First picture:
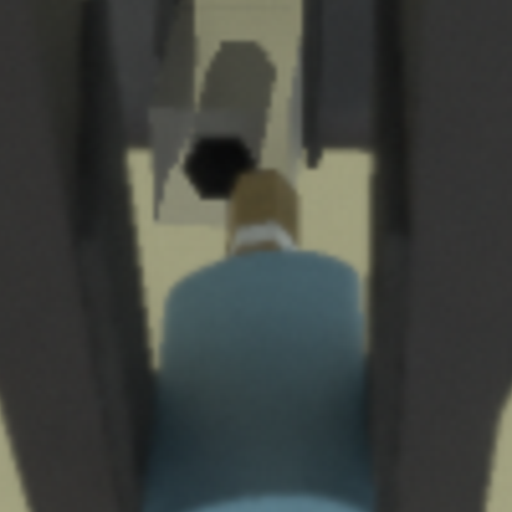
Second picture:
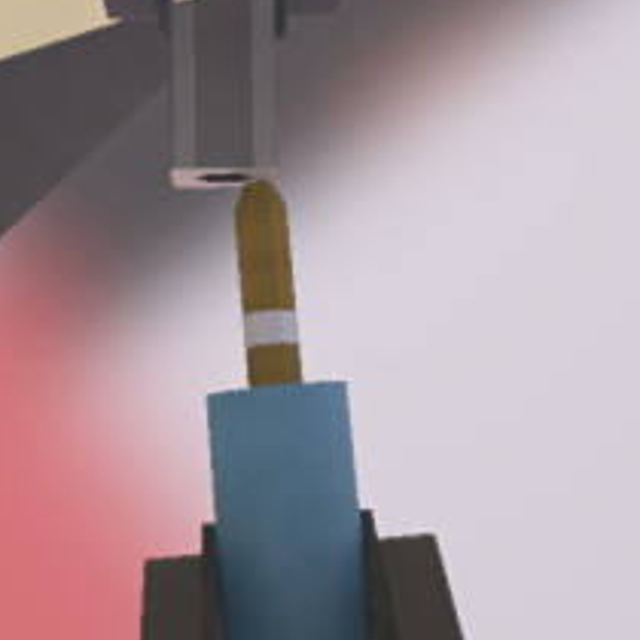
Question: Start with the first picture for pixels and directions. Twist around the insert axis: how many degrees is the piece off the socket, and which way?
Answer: 8°, counterclockwise
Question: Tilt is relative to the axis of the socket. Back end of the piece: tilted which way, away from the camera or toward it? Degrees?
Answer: Toward the camera, 3°
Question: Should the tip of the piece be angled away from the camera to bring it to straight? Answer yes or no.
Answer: no
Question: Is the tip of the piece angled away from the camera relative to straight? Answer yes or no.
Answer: yes
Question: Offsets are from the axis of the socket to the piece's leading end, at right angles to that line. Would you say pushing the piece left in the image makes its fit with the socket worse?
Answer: No
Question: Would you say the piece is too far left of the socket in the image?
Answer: No
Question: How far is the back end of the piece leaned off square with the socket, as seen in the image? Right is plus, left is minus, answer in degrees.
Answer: 3°
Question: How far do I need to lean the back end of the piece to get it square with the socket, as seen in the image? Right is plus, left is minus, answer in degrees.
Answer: -3°
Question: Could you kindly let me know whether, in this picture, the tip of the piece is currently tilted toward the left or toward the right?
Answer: The tip is tilted toward the left.
